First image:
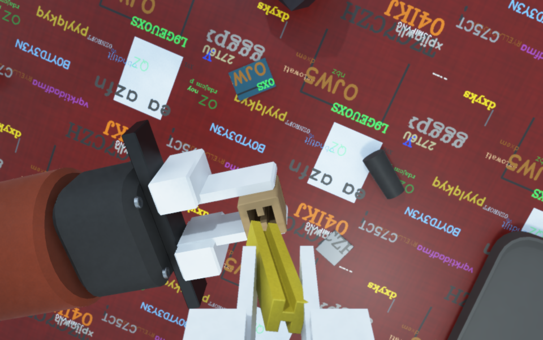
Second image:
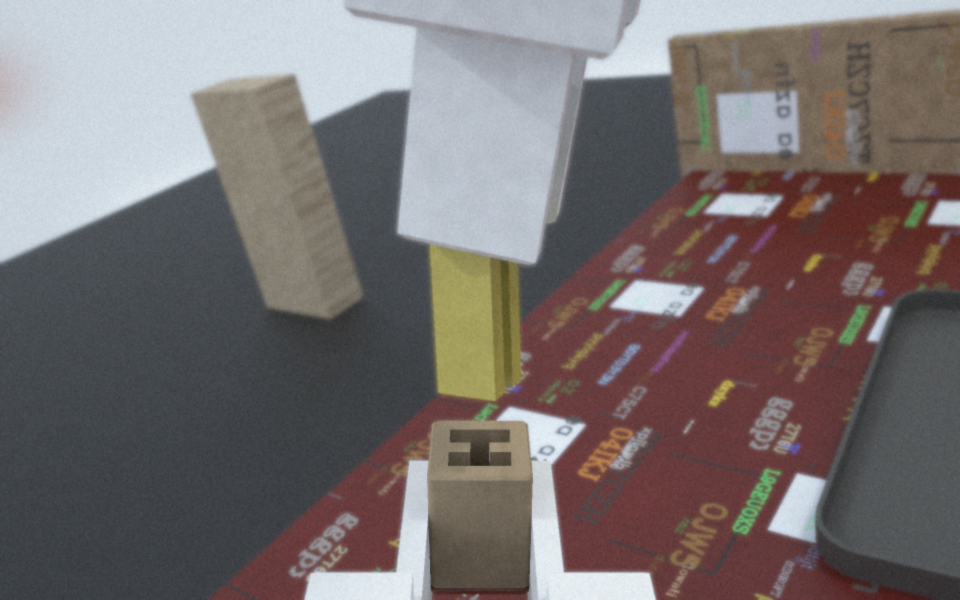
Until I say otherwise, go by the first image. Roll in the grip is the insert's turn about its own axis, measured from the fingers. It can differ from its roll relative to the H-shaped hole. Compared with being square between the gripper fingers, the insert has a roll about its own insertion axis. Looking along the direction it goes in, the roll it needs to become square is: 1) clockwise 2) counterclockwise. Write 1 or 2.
2

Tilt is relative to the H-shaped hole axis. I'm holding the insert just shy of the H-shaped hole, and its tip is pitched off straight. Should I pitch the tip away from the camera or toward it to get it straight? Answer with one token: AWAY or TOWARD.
TOWARD

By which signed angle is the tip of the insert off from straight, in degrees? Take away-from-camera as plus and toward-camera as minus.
+5°

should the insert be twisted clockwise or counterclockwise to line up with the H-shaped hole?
counterclockwise

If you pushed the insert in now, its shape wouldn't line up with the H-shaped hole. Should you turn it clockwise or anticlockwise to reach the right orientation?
Turn it anticlockwise.

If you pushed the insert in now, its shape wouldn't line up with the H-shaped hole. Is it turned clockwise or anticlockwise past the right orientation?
It's turned clockwise past it.

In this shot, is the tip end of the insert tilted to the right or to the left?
It's tilted to the left.
